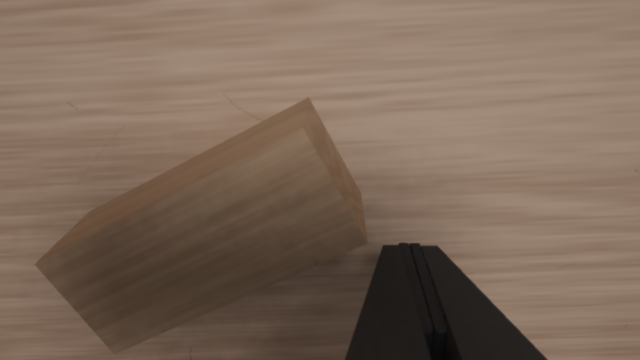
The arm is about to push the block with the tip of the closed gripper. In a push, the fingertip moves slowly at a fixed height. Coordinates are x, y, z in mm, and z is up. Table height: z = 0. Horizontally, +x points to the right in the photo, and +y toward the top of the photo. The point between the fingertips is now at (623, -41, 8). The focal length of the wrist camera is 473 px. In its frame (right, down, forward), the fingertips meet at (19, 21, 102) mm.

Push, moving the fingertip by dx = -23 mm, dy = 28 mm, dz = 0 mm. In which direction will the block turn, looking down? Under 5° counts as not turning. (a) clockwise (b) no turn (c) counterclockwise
c

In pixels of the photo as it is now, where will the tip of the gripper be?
(296, 154)

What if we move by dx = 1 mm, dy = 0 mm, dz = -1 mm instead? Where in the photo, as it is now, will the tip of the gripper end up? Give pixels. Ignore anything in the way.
(408, 274)
